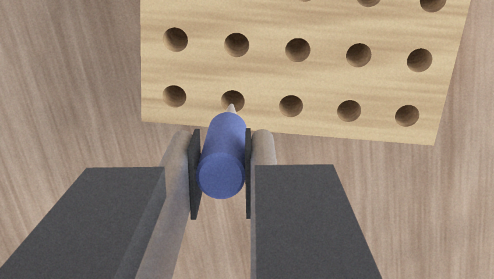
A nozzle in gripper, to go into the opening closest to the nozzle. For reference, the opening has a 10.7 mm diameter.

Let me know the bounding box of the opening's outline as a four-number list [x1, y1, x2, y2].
[220, 90, 244, 112]
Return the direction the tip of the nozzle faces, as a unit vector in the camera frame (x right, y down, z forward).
[0.00, -0.28, 0.96]
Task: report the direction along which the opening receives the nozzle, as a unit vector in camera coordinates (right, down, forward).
[0.03, -0.45, 0.89]
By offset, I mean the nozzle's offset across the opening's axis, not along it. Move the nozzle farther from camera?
No
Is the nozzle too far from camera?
Yes
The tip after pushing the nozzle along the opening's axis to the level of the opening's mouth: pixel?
x=231, y=104
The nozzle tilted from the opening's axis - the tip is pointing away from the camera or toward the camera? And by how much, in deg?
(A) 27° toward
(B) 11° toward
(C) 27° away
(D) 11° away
D
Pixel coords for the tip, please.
x=231, y=105
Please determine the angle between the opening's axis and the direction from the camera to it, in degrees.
23°
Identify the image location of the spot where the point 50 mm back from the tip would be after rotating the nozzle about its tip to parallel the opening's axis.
x=223, y=160
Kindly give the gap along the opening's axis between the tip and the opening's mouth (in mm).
1.2 mm
